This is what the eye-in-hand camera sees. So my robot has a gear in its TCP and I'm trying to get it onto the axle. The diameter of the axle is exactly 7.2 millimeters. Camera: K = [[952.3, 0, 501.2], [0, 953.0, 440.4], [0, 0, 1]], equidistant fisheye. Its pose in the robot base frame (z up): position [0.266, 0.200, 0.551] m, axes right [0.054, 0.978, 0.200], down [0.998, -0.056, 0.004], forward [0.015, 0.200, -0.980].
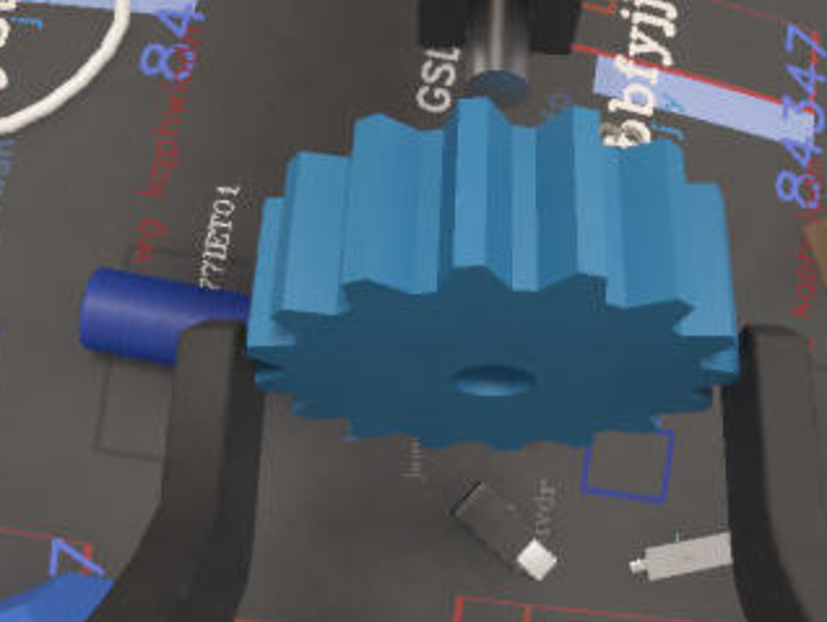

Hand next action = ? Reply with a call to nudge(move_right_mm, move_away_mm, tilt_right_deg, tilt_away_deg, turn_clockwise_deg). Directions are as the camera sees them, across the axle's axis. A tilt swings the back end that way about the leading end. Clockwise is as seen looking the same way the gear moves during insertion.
nudge(0.0, -0.4, 0, 0, 0)

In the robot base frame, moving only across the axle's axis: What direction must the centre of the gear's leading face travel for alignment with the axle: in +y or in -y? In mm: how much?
-y, 0.1 mm

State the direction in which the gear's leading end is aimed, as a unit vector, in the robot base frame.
[-0.95, 0.12, -0.29]

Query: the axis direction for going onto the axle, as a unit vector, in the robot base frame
[-0.95, 0.12, -0.29]

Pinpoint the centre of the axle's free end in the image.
(496, 90)

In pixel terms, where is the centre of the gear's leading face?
(495, 239)

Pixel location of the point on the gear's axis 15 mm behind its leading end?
(493, 378)

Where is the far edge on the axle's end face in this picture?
(496, 109)

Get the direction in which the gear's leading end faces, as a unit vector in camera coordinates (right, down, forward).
[0.01, -0.95, 0.30]

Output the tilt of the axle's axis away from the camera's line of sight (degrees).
52°

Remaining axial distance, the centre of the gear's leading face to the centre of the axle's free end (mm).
18.9 mm

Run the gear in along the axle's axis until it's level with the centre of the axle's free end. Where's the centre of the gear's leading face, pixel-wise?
(496, 92)

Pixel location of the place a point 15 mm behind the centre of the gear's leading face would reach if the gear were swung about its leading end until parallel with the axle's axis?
(493, 378)
